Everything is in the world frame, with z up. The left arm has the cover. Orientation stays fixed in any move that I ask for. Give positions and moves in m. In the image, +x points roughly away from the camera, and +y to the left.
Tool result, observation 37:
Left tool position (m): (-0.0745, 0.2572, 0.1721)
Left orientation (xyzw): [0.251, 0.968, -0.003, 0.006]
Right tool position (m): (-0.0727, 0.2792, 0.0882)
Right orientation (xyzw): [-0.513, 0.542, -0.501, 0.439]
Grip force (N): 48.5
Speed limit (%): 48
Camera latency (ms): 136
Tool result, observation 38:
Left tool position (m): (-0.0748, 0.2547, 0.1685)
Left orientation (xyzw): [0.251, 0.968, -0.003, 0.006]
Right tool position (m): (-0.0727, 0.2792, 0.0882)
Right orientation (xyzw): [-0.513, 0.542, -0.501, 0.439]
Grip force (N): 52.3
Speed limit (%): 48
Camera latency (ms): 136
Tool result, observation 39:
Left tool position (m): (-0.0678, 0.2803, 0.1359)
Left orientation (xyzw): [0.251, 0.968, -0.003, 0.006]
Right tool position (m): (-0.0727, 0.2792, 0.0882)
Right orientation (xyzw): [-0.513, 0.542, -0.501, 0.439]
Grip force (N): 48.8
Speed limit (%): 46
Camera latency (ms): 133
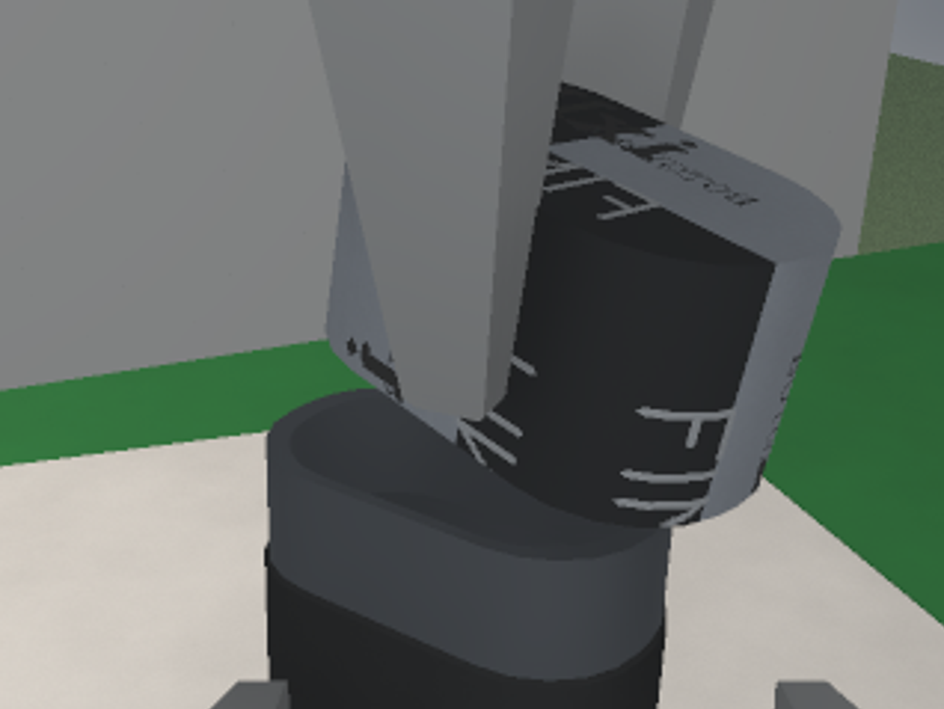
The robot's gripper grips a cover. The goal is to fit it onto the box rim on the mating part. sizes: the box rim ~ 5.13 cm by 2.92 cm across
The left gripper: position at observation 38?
(-0.0748, 0.2547, 0.1685)

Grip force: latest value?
48.8 N

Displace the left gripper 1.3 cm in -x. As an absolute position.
(-0.0808, 0.2803, 0.1359)
